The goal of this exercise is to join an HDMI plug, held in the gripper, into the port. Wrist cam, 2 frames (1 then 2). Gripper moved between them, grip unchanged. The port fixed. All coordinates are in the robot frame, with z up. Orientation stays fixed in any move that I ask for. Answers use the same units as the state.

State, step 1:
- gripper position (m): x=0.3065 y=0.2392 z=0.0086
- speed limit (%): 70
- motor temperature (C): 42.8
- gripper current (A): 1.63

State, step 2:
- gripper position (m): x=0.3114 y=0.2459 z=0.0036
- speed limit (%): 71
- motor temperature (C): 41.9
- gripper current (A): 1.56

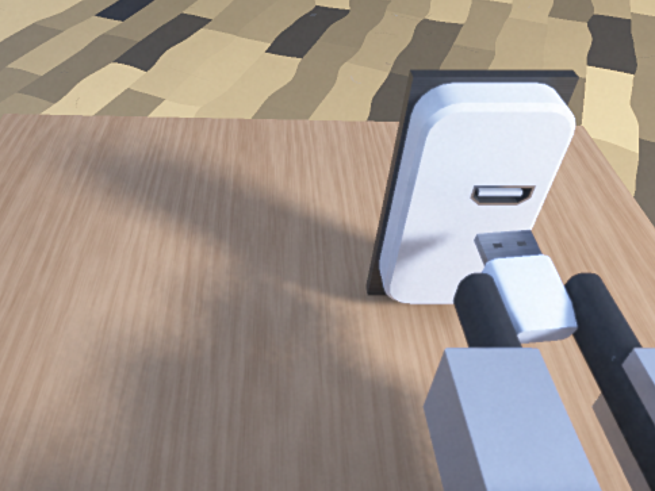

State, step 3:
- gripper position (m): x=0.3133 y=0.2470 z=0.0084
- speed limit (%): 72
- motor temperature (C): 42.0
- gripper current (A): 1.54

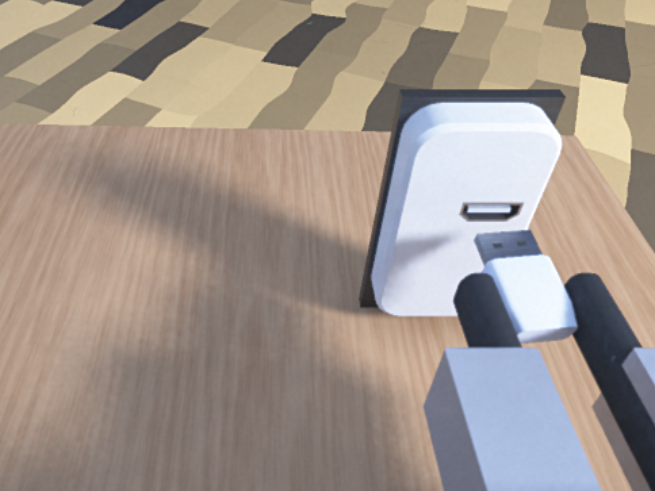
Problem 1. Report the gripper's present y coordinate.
0.2470
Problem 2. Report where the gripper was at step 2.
x=0.3114 y=0.2459 z=0.0036
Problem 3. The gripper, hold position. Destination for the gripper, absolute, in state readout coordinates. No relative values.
x=0.3133 y=0.2470 z=0.0084
